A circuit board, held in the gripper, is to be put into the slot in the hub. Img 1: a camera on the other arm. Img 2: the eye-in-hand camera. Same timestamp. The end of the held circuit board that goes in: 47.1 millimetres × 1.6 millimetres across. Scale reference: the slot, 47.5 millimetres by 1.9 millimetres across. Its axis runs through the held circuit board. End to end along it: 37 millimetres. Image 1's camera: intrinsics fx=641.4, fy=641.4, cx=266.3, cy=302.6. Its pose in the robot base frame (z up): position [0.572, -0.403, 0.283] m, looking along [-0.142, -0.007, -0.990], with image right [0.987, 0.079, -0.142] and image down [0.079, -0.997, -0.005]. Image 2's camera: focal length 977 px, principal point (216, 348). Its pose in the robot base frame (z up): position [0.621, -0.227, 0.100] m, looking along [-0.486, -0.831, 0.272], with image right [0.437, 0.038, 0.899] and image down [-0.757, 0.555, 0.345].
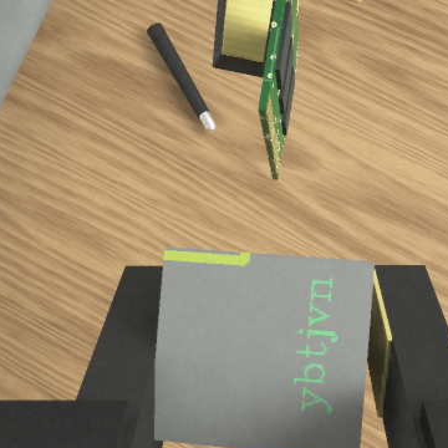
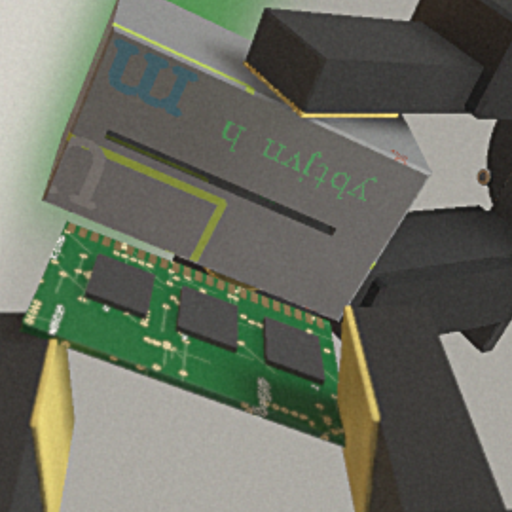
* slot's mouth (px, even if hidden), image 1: (285, 269)
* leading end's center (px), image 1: (269, 151)
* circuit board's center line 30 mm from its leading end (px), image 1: (289, 26)
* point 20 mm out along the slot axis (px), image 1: (293, 180)
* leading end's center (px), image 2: (199, 275)
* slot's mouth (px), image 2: (223, 184)
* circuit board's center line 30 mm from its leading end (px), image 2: (191, 362)
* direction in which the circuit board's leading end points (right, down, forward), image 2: [0.02, -0.47, 0.88]
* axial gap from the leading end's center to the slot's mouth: 27 mm
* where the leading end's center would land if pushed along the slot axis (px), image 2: (199, 207)
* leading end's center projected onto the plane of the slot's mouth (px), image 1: (260, 268)
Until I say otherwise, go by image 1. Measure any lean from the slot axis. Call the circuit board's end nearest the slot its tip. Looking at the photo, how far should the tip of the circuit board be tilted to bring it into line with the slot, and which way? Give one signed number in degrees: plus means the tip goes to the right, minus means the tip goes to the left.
4.2°
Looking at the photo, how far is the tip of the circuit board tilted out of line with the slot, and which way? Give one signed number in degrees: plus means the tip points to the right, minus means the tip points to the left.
-4.2°
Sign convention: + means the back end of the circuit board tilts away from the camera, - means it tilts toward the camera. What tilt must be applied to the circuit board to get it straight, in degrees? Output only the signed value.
-3.7
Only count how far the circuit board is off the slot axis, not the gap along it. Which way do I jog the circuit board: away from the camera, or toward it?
toward
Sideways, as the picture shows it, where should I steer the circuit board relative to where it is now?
Further right
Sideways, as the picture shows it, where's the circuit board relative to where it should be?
Too far left
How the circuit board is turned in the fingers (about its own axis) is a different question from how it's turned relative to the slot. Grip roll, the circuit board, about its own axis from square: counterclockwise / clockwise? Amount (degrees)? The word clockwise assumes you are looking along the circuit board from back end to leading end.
clockwise, 22.6°
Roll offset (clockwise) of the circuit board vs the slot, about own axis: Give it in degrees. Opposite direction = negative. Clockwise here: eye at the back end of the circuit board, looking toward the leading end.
-3.1
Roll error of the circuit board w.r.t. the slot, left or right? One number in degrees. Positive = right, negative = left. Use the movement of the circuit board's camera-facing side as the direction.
+3.1
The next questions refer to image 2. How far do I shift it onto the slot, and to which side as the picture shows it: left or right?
5 mm to the right
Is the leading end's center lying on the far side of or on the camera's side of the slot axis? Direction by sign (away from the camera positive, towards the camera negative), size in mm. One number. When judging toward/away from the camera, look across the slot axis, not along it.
+4
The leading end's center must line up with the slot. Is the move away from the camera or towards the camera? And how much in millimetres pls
towards, 4 mm
